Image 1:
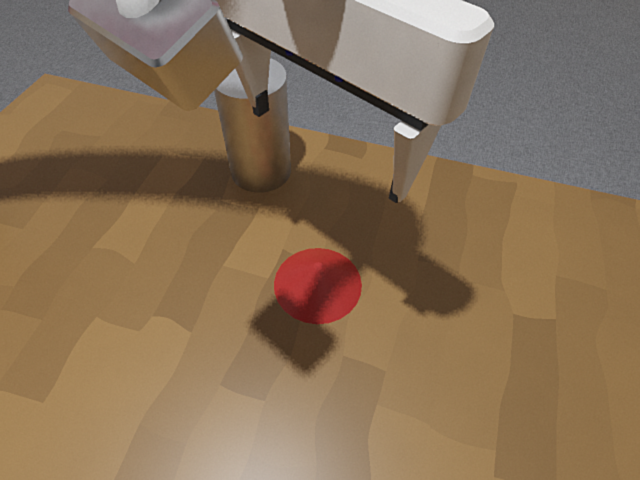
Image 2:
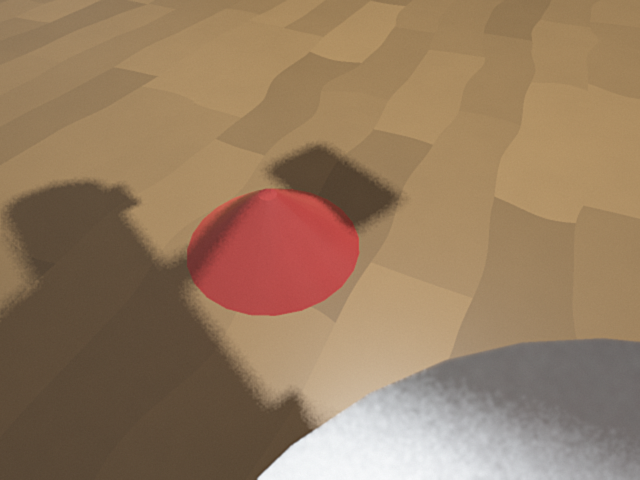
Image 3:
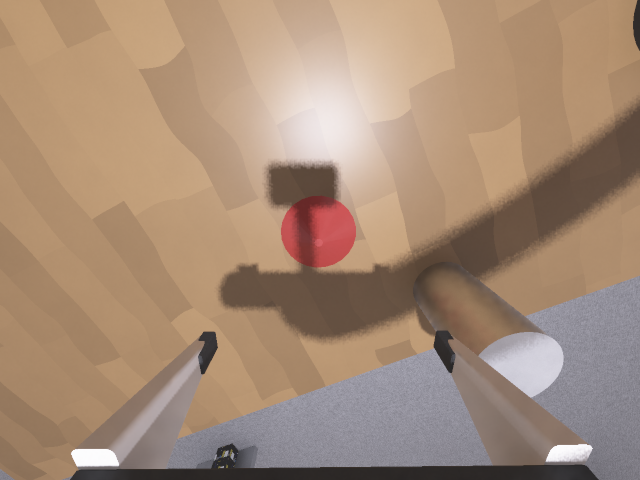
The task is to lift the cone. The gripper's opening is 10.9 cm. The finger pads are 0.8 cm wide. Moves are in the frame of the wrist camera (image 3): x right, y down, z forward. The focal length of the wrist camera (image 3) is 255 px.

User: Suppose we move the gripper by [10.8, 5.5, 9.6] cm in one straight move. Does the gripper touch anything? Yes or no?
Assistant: Yes

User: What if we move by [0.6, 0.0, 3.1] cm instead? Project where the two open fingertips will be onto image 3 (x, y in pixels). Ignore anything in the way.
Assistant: [246, 320] and [421, 319]

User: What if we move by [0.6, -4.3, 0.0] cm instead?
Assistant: [228, 252] and [445, 252]

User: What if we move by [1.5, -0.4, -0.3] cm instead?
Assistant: [244, 334] and [467, 333]

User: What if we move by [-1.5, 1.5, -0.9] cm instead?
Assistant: [177, 378] and [411, 377]

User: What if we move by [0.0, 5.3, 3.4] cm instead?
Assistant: [238, 402] and [410, 401]

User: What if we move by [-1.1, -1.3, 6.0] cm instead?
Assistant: [235, 290] and [382, 289]

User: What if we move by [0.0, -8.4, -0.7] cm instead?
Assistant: [210, 167] and [441, 168]
